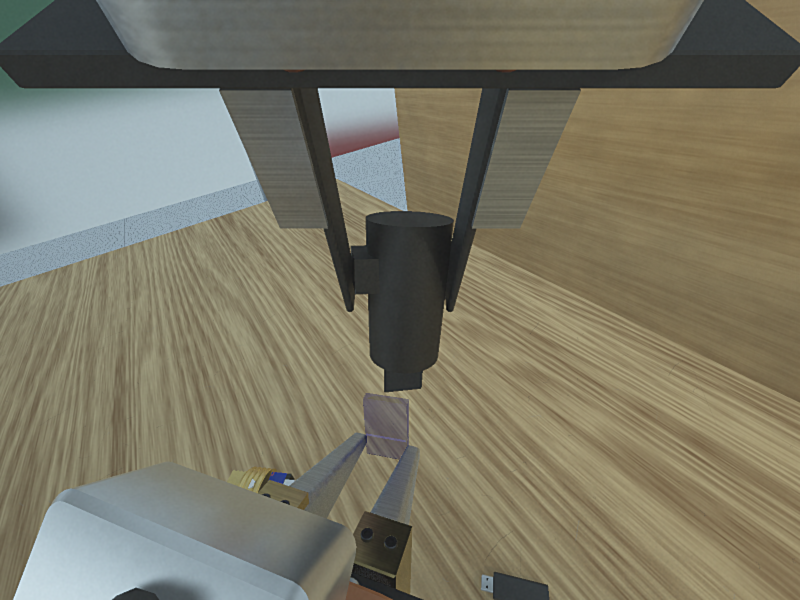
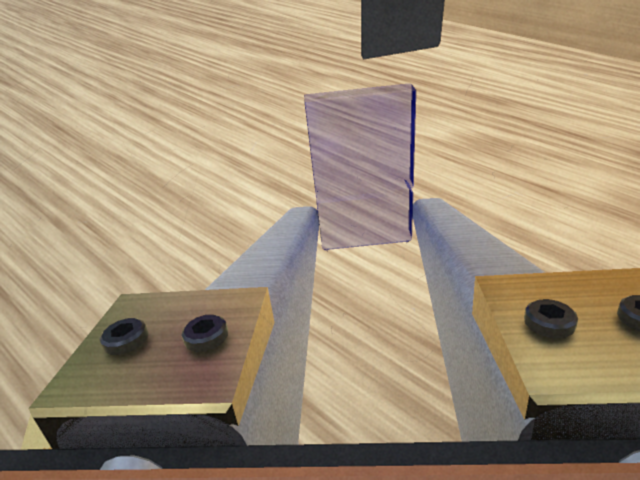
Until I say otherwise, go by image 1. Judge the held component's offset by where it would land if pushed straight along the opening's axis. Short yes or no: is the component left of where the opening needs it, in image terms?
No

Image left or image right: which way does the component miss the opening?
Image right

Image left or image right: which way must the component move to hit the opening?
Image left

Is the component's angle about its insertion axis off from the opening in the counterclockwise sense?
Yes.

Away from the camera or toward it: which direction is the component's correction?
Away from the camera.

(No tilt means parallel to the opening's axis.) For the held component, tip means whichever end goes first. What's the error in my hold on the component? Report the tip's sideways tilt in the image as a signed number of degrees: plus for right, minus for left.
-3°
